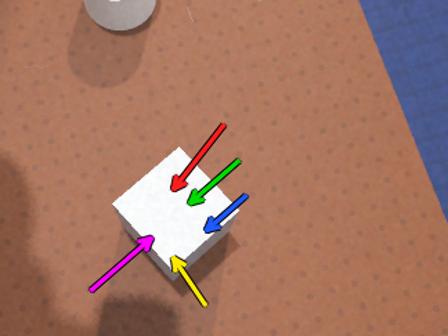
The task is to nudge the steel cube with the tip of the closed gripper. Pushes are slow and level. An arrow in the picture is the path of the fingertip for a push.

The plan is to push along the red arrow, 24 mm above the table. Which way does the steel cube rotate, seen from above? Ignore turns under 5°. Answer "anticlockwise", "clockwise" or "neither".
anticlockwise
